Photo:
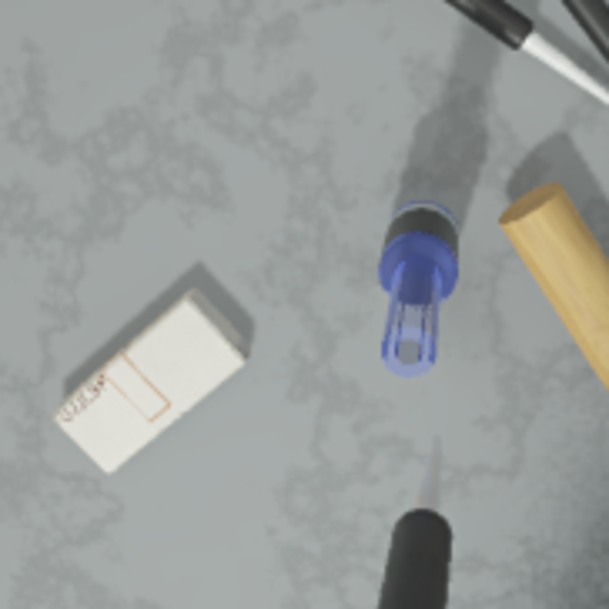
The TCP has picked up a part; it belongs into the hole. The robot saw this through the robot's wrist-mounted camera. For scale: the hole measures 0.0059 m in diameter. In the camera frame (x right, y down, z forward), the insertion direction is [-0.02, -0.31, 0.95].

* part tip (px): (436, 437)
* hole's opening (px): (408, 352)
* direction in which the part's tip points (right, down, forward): [0.00, -0.17, 0.99]
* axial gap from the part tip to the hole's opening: 0.0181 m
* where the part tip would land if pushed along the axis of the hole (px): (438, 397)
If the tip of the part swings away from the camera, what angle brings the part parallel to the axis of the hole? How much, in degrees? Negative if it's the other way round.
-8
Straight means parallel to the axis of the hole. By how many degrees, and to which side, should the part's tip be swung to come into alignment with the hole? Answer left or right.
2 degrees, left
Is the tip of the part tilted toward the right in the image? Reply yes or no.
yes
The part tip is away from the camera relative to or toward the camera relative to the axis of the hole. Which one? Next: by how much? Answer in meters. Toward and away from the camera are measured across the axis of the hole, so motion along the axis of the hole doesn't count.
away, 0.0098 m
